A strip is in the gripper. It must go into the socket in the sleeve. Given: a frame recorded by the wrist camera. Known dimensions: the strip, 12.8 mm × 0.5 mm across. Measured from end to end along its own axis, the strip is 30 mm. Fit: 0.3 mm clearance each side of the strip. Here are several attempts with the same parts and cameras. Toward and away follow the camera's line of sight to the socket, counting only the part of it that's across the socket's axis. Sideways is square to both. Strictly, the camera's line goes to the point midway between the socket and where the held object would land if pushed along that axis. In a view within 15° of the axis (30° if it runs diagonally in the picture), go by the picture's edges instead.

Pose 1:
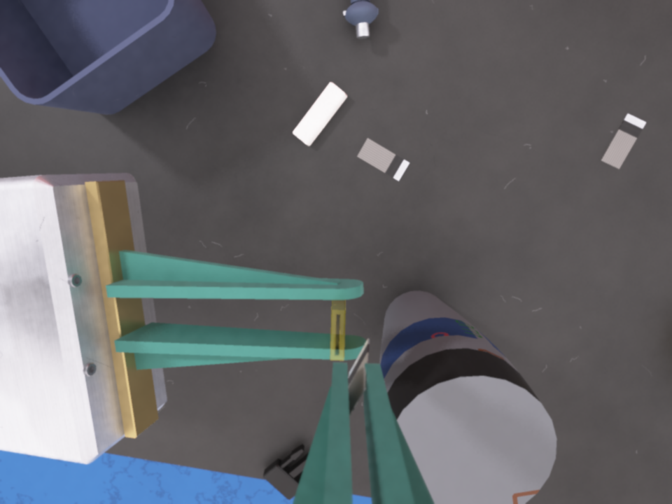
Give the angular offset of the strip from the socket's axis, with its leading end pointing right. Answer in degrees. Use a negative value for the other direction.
5
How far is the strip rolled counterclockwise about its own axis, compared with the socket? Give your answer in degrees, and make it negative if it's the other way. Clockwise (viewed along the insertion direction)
-25
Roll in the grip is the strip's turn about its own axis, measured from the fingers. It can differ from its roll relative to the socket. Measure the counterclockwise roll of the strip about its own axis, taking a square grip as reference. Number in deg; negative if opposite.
-25
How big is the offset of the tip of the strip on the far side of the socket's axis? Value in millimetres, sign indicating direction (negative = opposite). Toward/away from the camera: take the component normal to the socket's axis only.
5.6
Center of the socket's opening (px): (337, 335)
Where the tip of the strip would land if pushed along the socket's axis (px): (358, 351)

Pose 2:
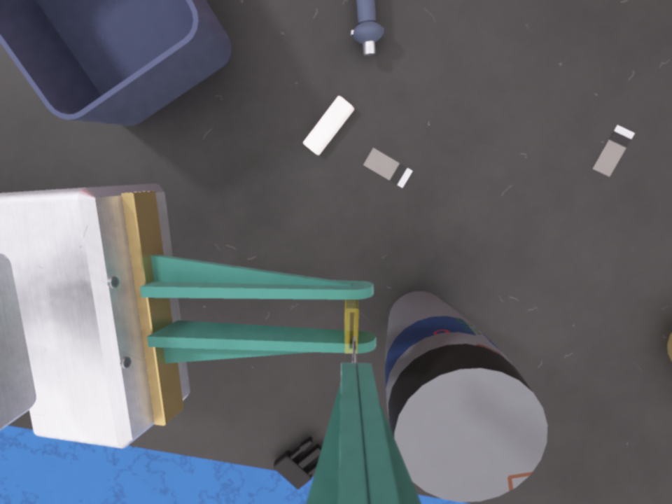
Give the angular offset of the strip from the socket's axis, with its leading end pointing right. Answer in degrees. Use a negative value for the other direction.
0
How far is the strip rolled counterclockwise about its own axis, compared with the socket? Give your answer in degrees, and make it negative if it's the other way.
0
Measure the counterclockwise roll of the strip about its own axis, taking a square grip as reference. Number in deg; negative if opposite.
0
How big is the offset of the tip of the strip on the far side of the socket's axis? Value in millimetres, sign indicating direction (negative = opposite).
0.0
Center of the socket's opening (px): (351, 331)
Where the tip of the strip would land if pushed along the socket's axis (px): (351, 331)

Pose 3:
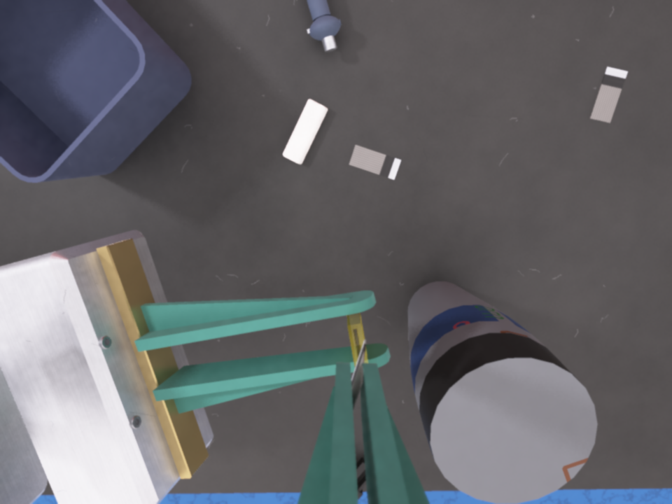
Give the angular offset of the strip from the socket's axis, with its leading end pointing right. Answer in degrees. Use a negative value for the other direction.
4
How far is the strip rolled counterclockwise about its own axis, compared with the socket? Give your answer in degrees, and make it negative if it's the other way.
-27
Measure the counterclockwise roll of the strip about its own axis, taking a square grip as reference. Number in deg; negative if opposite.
-15
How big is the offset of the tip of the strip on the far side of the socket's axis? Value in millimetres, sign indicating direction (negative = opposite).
0.1
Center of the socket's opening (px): (358, 348)
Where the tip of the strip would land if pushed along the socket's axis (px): (358, 349)

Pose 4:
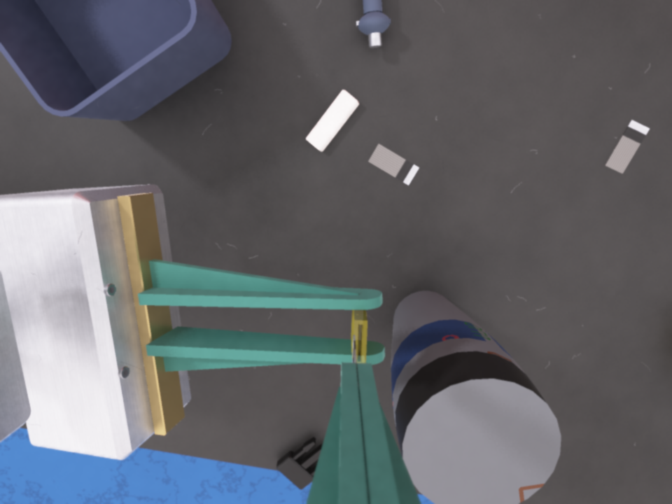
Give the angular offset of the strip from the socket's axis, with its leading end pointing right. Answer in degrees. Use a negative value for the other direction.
0
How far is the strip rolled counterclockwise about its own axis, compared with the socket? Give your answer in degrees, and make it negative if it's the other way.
0
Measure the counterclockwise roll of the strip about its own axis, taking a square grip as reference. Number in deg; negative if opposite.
0
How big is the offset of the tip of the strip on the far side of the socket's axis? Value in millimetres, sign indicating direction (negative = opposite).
-2.3
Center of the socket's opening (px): (360, 343)
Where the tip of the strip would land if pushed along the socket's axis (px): (352, 338)

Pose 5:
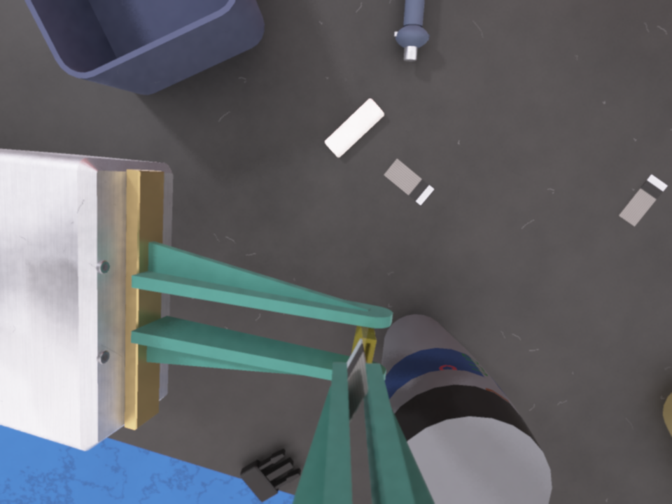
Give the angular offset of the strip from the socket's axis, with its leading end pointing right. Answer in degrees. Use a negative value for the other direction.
-1
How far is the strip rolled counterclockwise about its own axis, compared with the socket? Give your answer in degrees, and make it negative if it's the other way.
-17
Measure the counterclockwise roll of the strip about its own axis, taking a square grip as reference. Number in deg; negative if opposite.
-26
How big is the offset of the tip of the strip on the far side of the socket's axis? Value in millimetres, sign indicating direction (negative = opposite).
-3.9
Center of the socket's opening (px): (364, 363)
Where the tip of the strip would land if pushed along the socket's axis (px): (351, 352)

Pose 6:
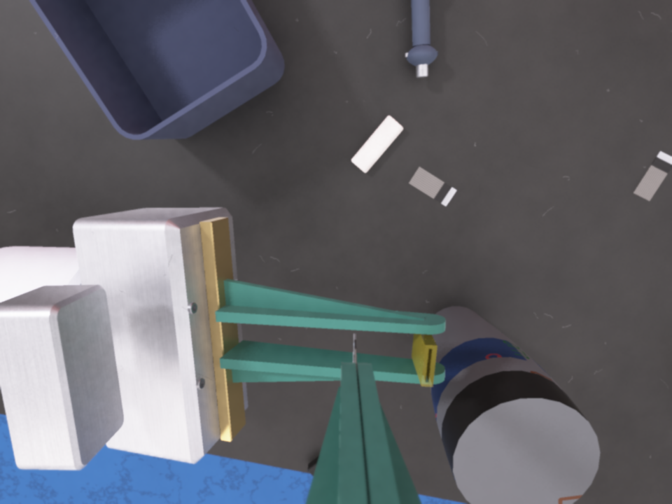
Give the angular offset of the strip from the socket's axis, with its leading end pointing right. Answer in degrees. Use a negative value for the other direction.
1
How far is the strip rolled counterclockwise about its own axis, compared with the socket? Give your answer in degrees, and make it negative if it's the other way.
1
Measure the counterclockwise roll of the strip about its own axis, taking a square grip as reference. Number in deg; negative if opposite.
0
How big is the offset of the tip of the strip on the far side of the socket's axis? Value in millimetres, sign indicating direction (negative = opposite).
-23.7
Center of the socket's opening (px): (429, 366)
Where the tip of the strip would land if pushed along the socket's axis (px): (352, 321)

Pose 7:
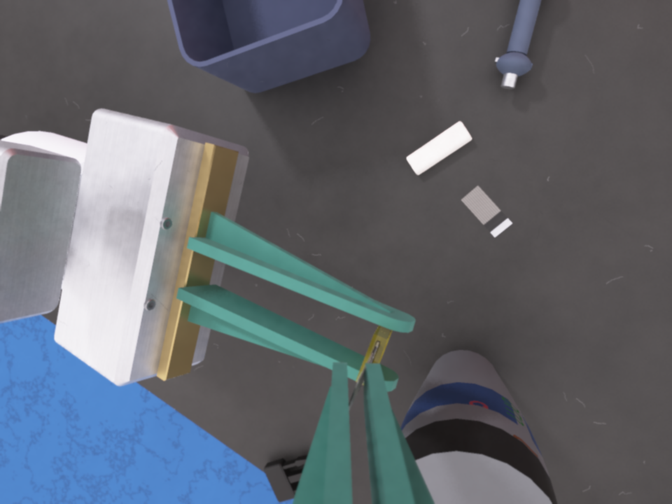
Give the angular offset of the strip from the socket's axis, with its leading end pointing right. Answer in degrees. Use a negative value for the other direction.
0
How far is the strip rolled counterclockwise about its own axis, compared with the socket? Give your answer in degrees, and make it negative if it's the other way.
0
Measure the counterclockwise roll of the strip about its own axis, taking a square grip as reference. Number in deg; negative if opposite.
-18
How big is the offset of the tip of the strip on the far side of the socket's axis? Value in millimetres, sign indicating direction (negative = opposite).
-0.1
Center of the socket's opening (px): (371, 361)
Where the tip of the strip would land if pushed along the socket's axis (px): (371, 360)
